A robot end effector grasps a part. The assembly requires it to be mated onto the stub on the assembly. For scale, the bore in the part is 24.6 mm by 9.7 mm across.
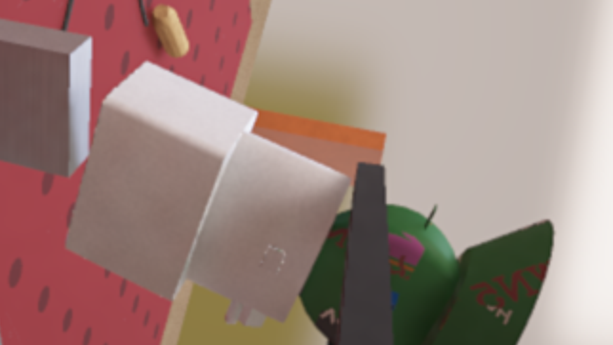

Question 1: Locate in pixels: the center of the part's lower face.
(104, 155)

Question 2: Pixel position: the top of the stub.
(79, 107)

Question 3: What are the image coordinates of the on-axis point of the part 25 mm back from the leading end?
(232, 216)

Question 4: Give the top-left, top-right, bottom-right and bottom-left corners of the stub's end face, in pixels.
(70, 54), (91, 36), (88, 155), (68, 177)

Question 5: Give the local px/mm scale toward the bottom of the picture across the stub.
5.6

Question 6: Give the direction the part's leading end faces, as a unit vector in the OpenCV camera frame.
[-0.91, -0.40, 0.11]

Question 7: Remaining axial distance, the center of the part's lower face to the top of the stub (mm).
6.0 mm

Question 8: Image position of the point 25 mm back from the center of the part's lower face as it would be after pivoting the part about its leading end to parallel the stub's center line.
(241, 185)

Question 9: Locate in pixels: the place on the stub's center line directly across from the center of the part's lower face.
(111, 114)

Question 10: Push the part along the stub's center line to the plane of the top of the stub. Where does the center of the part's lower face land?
(72, 148)

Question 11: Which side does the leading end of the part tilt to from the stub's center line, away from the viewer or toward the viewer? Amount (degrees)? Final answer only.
3° toward

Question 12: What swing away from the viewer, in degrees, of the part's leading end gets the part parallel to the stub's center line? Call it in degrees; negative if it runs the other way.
3

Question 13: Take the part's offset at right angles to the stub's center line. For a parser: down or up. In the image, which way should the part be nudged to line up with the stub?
up

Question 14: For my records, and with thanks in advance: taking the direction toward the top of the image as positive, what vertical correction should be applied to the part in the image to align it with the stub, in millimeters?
+7.3 mm

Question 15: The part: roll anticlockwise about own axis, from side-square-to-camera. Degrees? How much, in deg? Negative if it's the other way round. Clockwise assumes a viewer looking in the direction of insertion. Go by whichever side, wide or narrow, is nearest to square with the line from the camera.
36

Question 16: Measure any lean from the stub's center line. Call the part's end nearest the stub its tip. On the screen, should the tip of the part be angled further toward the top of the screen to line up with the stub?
No

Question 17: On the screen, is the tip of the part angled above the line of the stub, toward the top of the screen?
Yes

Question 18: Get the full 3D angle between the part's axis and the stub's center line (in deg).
13
